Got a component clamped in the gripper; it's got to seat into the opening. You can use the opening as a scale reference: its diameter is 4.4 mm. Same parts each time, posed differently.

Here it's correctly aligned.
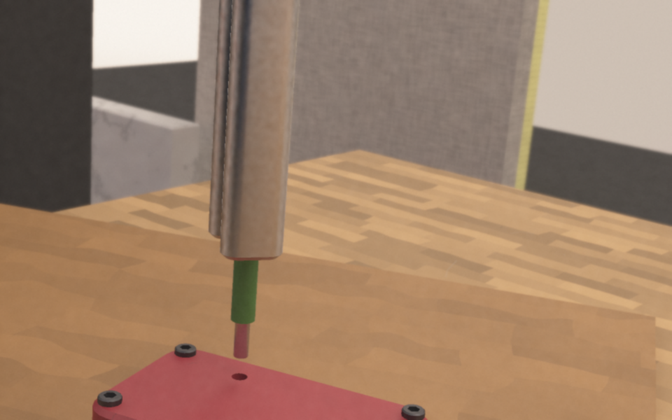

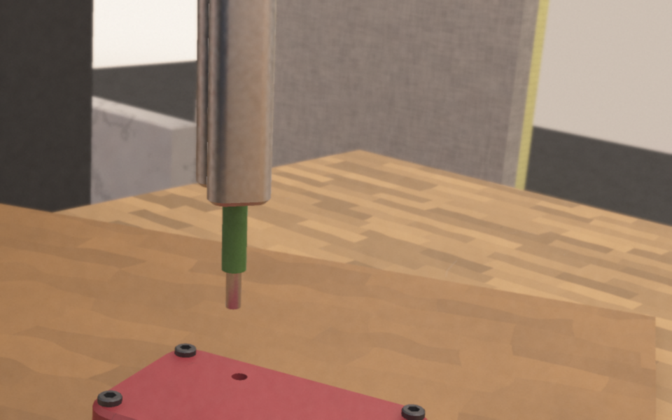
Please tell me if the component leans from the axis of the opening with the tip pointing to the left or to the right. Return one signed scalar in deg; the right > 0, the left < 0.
2
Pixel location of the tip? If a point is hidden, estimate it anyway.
x=233, y=306
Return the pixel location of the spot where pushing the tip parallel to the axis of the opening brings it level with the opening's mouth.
x=229, y=377

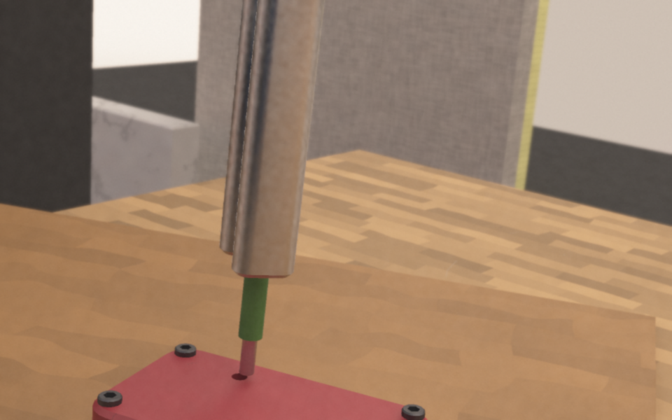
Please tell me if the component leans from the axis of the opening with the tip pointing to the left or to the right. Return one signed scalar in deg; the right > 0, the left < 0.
-2
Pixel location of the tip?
x=246, y=372
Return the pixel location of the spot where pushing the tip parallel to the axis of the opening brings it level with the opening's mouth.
x=246, y=379

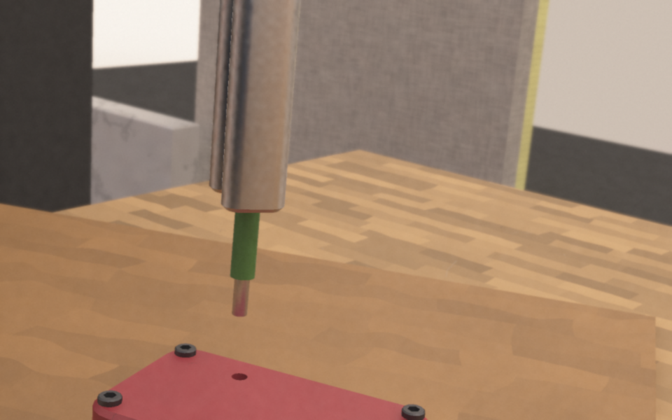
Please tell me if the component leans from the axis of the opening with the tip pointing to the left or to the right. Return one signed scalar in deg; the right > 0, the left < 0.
-1
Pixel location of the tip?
x=239, y=314
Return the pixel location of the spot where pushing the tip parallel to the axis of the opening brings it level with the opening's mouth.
x=235, y=378

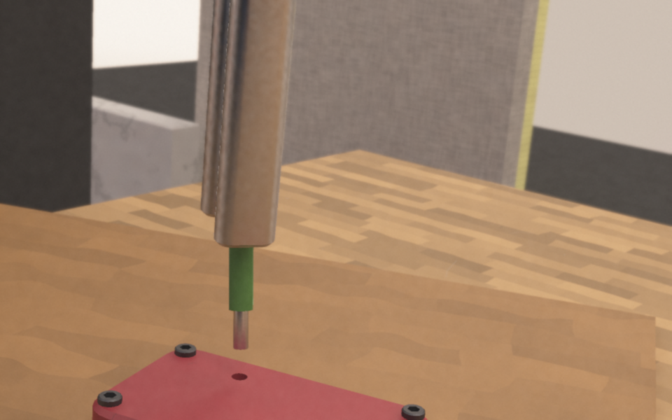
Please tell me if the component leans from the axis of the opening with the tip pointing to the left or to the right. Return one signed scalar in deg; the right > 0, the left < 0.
3
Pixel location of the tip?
x=240, y=348
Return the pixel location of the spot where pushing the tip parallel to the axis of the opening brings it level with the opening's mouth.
x=239, y=376

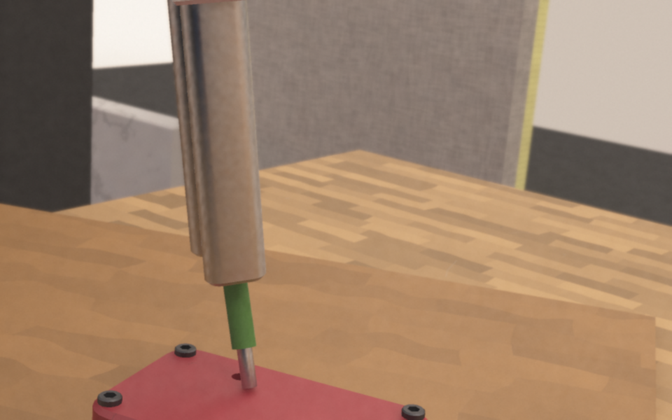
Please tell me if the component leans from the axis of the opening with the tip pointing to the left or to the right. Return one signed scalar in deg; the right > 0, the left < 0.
11
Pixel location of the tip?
x=249, y=387
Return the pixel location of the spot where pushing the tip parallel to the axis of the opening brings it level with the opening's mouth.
x=249, y=390

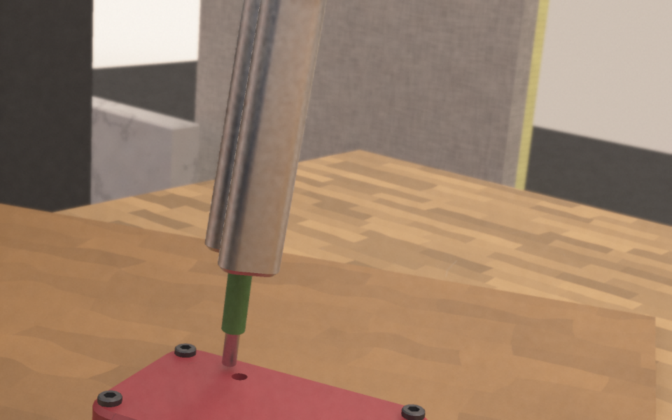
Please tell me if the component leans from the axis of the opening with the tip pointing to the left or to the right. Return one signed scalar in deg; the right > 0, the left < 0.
-4
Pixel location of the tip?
x=229, y=363
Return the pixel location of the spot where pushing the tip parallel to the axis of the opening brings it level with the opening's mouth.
x=228, y=368

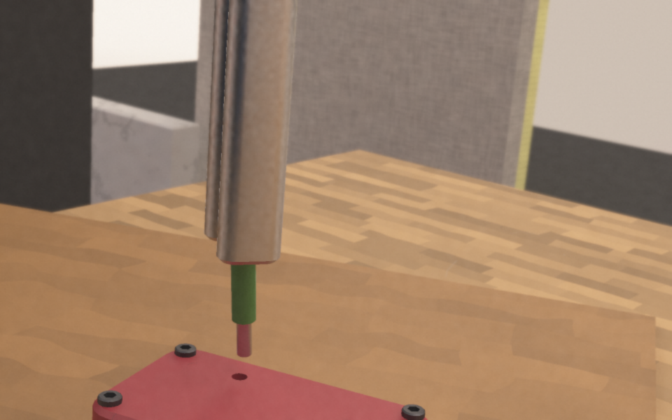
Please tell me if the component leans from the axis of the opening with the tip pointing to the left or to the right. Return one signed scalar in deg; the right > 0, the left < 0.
4
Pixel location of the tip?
x=244, y=353
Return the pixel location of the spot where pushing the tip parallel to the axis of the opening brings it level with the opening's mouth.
x=242, y=377
